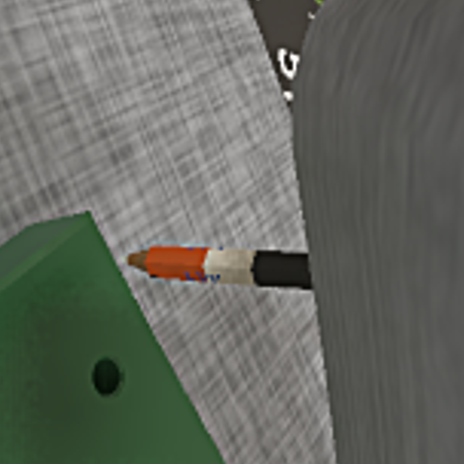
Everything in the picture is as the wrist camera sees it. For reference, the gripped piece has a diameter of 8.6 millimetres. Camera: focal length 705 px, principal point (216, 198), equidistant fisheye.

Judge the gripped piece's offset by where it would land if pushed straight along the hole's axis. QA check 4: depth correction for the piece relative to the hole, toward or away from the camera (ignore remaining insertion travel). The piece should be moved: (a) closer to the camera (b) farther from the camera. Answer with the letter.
a
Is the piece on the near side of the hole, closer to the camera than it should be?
No
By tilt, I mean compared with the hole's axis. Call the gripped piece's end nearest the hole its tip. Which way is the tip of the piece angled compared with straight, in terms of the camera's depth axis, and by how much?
Toward the camera, 4.3°
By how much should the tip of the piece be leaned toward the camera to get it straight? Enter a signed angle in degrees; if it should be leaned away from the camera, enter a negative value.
-4.3°
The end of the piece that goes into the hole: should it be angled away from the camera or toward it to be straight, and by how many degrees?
Away from the camera, 4.3°
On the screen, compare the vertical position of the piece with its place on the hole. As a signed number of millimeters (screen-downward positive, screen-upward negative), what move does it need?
+29 mm
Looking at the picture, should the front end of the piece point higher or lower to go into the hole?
lower
